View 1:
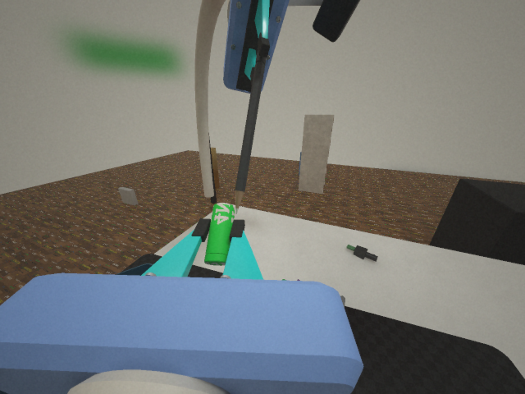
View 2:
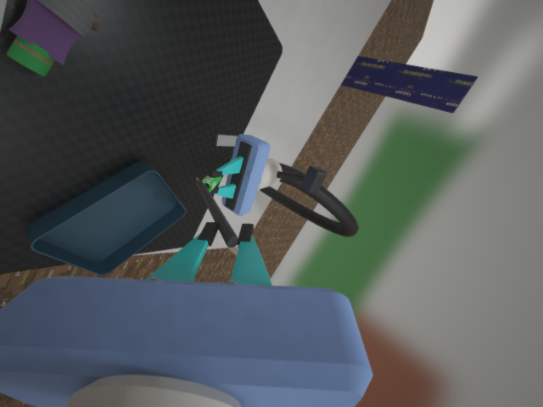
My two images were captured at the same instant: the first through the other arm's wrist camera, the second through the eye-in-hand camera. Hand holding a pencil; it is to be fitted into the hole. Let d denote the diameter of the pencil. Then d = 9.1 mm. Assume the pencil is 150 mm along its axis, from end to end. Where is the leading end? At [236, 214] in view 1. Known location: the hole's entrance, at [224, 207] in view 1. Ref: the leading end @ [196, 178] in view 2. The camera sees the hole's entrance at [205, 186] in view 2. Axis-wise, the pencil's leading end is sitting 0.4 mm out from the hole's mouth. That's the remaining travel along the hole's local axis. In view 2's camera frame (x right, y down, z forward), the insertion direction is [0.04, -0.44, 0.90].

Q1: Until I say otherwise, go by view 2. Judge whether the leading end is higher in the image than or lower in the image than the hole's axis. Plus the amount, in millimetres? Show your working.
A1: Leading end at [196, 178], hole at [205, 186]
Gap along the axis ≈ 0.4 mm
Pushed straight in, it lands at [196, 178]
Its miss has a component of 8.7 px up in the image
Scale that way ≈ 0.74 px/mm
Offset = 8.7 / 0.74 = 11.8 mm
Final answer: Higher, 11.8 mm
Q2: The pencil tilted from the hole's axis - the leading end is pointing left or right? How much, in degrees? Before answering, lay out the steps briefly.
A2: Leading end at [196, 178]
50 mm back along its center line: [204, 191]
If it were straight, that would be at [178, 193]
The difference has a component of 23.1 px right
At about 0.92 px/mm, that's 23.1 / 0.92 = 25.1 mm
Its rear end leans asin(25.1 / 50) = 30° that way, so its leading end points left
Final answer: Left, 30 degrees
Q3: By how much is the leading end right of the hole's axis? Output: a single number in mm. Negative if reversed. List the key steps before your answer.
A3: Leading end at [196, 178], hole at [205, 186]
Gap along the axis ≈ 0.4 mm
Pushed straight in, it lands at [196, 178]
Its miss has a component of 7.4 px left
Scale that way ≈ 0.76 px/mm
Offset = 7.4 / 0.76 = 9.7 mm
Final answer: -9.7
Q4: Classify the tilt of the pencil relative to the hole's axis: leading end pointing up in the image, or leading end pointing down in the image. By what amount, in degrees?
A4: Up, 1 degree
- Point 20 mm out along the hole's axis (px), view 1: [227, 187]
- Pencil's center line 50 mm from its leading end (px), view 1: [245, 158]
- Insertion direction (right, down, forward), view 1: [-0.02, 0.87, -0.49]
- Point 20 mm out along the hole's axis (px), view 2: [200, 192]
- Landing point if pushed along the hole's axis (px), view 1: [236, 214]
